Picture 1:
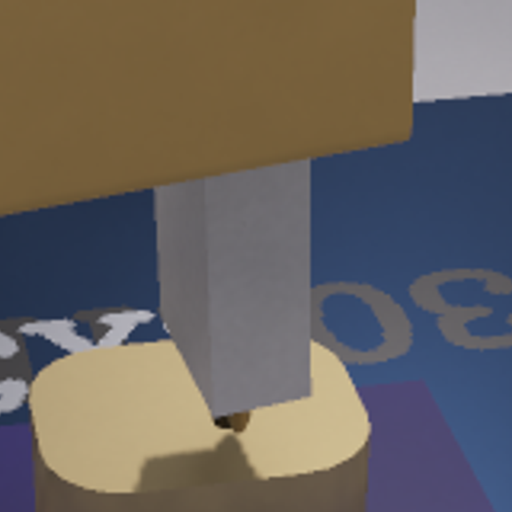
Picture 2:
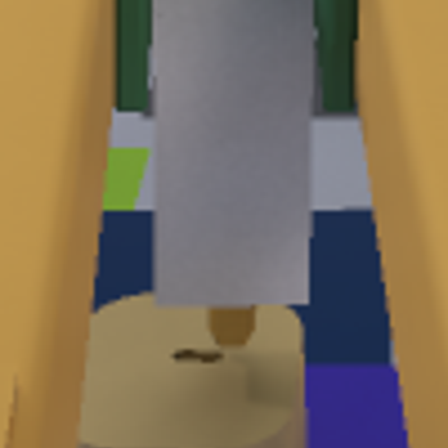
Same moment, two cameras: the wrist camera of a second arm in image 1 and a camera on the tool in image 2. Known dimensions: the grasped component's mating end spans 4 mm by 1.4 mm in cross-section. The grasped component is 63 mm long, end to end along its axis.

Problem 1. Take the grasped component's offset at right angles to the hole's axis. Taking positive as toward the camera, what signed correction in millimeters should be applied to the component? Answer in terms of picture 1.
-2.6 mm

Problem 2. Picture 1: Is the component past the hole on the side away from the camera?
No

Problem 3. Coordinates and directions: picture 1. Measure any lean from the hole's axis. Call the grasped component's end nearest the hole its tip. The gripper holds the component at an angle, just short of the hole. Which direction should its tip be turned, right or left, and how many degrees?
Left, 1.6 degrees

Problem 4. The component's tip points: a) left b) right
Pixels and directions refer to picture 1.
b

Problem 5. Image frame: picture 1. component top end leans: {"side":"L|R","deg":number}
{"side":"L","deg":1.6}

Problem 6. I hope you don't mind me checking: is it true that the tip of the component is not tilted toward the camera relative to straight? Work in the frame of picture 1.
Yes

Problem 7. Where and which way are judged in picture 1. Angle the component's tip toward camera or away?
toward

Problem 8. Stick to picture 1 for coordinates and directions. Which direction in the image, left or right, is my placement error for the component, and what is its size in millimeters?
Right, 1.0 mm

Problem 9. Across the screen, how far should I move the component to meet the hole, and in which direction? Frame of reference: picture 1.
1.0 mm to the left
